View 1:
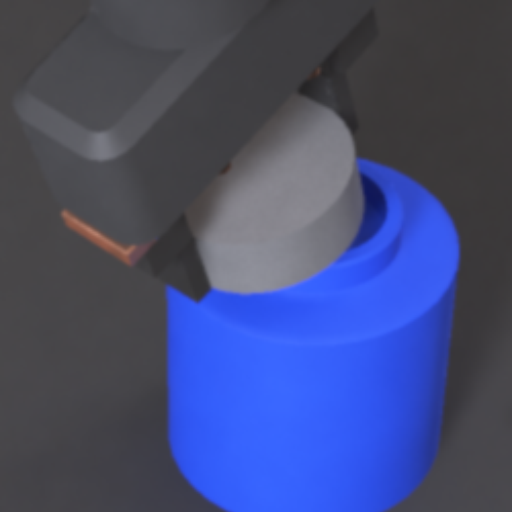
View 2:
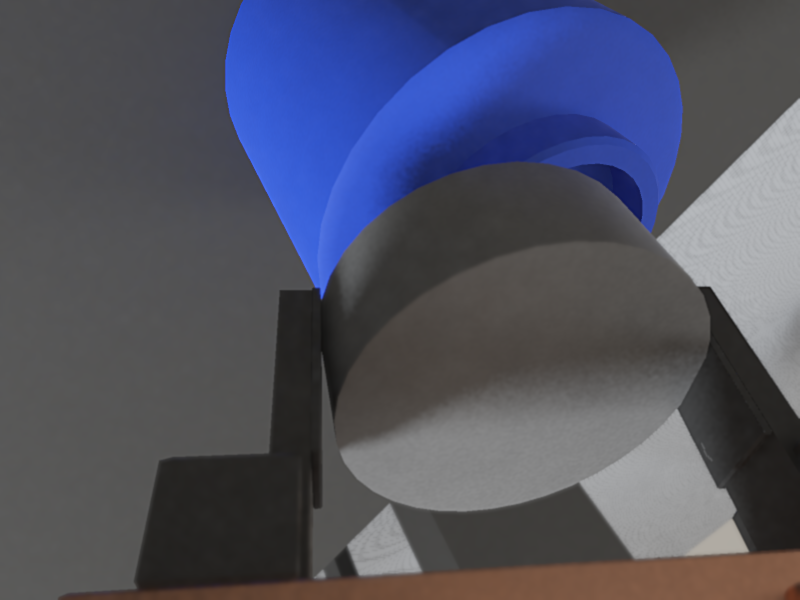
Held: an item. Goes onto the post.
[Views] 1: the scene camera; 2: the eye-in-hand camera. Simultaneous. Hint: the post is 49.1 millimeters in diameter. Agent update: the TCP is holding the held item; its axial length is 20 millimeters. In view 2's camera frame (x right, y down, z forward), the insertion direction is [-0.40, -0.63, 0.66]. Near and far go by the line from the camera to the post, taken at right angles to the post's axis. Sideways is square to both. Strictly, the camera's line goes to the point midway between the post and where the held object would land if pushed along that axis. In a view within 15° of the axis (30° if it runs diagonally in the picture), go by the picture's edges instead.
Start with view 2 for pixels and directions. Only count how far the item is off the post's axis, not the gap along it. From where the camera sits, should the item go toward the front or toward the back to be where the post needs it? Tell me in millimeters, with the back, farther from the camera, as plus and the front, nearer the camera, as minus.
+13.3 mm
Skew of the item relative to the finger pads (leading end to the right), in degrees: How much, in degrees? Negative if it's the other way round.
-6
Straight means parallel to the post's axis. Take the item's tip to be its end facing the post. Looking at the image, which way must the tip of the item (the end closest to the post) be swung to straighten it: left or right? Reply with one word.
left
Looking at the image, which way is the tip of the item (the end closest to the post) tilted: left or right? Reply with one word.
right
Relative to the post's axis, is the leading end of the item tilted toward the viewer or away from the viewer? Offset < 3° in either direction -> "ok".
away
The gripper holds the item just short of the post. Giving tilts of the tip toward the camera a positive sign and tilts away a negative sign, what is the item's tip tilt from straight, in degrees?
-10°
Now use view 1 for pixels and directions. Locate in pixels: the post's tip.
(313, 207)
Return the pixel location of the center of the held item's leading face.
(263, 216)
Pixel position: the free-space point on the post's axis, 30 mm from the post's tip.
(317, 119)
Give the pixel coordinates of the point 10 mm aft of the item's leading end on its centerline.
(257, 191)
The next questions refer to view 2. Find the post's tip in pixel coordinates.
(550, 261)
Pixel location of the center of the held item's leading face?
(483, 310)
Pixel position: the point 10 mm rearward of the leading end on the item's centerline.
(503, 353)
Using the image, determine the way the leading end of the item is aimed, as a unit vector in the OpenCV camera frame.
[-0.20, -0.63, 0.75]
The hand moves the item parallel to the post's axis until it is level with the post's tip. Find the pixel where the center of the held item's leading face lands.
(459, 279)
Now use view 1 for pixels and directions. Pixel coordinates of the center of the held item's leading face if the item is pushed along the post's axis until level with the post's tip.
(262, 240)
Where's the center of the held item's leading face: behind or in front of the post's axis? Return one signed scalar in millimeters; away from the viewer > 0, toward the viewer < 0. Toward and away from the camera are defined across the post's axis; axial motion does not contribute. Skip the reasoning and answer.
-14.0
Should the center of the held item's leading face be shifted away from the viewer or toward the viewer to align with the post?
away
